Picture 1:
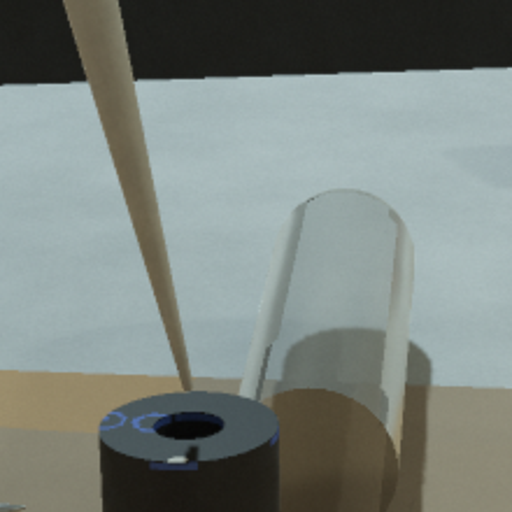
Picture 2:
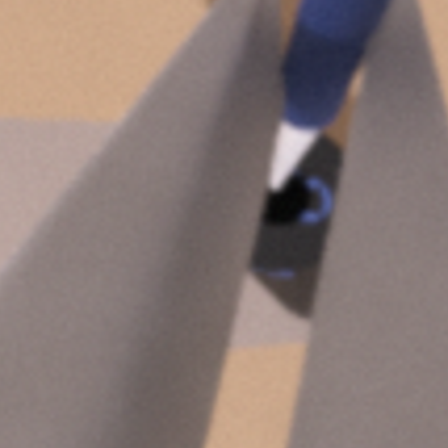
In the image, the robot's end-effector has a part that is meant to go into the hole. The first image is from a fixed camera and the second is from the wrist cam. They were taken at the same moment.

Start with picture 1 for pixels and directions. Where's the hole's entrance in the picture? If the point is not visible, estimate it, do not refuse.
(188, 425)
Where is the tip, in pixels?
(188, 389)
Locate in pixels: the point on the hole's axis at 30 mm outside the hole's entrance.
(178, 140)
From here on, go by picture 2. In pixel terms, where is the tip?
(274, 184)
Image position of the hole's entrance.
(281, 196)
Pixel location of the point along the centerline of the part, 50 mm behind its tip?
(313, 82)
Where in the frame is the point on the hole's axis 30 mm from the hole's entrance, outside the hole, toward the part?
(243, 142)
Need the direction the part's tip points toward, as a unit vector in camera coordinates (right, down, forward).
[-0.07, 0.25, 0.96]
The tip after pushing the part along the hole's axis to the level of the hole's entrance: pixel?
(279, 190)
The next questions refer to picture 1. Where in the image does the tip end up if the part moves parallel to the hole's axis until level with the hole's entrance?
(190, 428)
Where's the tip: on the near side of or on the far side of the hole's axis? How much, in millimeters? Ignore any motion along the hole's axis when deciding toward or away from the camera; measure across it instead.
Near side, 1 mm
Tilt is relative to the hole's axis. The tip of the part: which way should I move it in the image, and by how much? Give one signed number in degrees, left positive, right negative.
11°
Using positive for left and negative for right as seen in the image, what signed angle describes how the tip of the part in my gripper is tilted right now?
-11°
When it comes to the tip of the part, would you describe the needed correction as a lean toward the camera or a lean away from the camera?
Away
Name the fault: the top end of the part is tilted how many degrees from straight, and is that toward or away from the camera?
2 degrees away from the camera
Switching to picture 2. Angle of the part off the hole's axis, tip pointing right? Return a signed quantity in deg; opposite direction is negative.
-12
